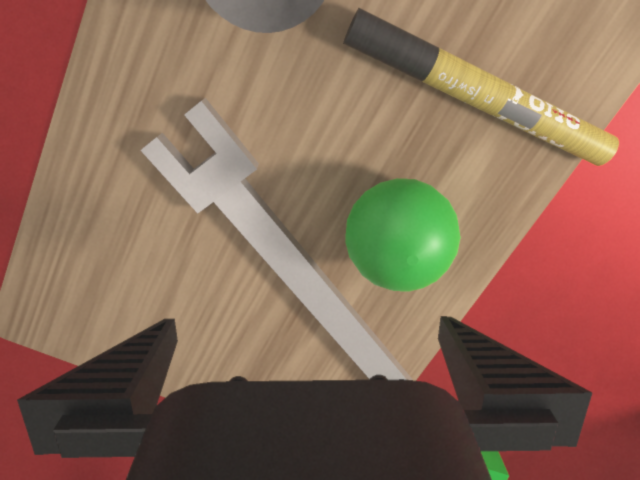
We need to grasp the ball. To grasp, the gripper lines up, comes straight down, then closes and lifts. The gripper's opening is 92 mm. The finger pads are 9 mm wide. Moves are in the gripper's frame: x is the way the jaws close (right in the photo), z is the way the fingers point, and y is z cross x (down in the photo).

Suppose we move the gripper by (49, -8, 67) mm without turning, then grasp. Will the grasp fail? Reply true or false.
false
